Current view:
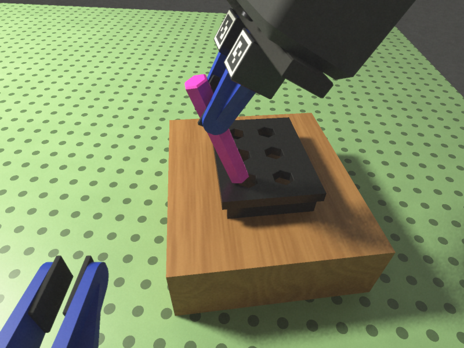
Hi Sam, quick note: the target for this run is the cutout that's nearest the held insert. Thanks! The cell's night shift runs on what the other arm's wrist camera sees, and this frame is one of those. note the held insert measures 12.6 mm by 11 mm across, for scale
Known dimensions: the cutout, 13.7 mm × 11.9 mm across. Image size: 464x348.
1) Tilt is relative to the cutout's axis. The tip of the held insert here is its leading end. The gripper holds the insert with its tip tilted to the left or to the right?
The tip is tilted to the right.
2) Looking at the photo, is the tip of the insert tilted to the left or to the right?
To the right.
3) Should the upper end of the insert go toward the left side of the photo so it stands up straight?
No
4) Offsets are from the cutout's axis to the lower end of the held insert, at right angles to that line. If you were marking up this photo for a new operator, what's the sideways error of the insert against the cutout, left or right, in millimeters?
Left, 5 mm
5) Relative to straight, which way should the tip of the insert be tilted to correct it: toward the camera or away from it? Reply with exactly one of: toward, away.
toward
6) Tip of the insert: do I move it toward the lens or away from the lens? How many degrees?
Toward the lens, 5°
